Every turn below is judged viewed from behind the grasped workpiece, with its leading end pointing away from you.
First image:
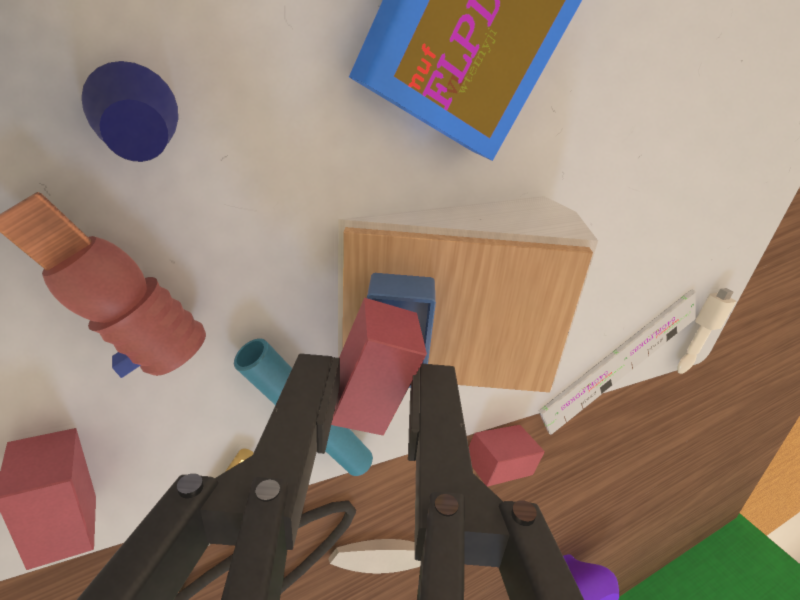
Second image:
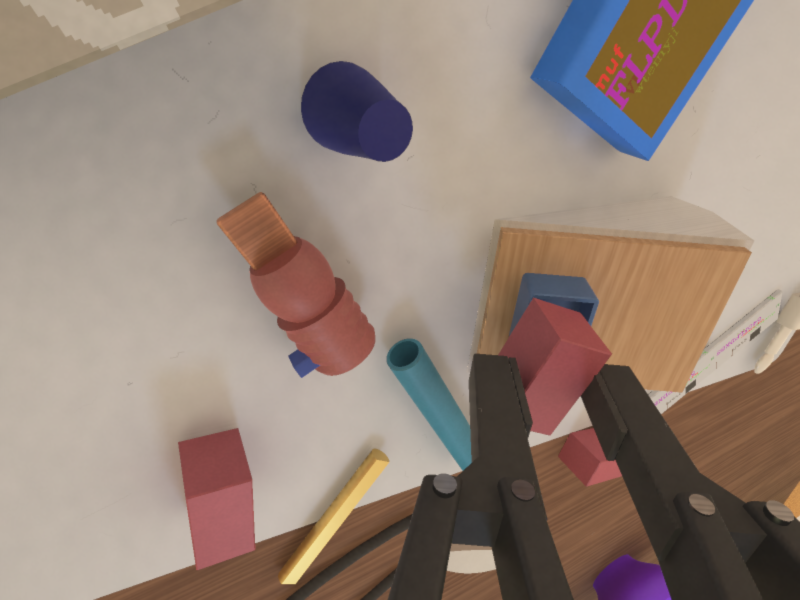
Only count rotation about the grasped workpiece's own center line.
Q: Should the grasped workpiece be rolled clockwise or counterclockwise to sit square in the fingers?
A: counterclockwise

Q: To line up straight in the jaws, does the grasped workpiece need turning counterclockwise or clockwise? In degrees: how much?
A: counterclockwise, 18.2°
